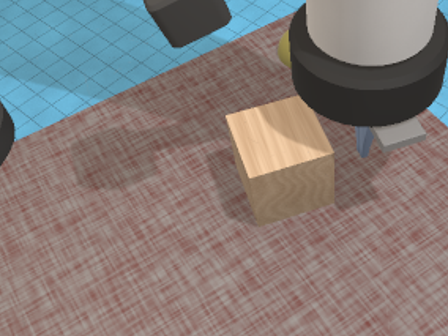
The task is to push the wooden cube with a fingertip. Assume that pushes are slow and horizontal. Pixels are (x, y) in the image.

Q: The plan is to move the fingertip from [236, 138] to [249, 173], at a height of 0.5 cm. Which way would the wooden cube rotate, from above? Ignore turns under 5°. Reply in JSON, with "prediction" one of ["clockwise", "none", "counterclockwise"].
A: {"prediction": "counterclockwise"}

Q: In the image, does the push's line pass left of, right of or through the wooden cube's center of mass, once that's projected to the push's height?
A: Left of it

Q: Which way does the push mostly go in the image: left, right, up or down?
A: down
